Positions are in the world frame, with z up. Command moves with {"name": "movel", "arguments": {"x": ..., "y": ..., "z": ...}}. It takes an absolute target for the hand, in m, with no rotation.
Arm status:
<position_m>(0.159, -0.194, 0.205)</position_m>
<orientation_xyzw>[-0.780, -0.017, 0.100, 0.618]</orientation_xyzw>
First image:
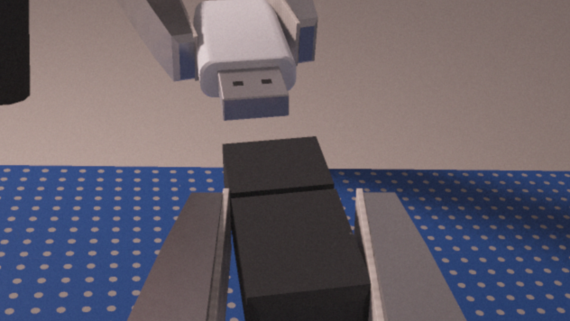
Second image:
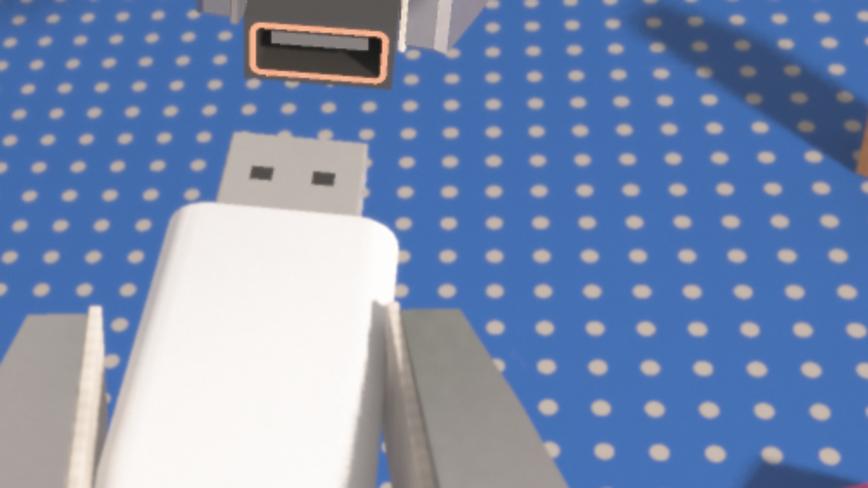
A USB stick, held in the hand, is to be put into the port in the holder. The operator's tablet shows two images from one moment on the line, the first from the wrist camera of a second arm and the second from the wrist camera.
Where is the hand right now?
(0.159, -0.194, 0.205)
